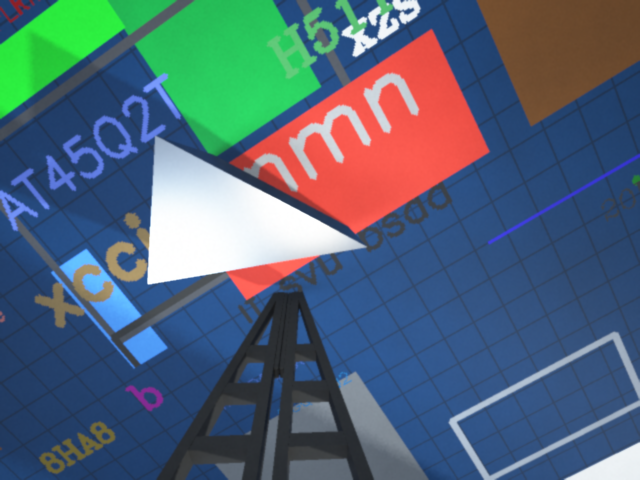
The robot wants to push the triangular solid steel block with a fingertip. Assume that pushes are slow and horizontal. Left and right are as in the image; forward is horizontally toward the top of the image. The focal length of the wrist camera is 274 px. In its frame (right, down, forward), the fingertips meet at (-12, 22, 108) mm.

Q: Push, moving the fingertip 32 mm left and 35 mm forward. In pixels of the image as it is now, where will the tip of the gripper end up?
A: (199, 208)

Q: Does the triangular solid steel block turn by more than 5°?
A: Yes.
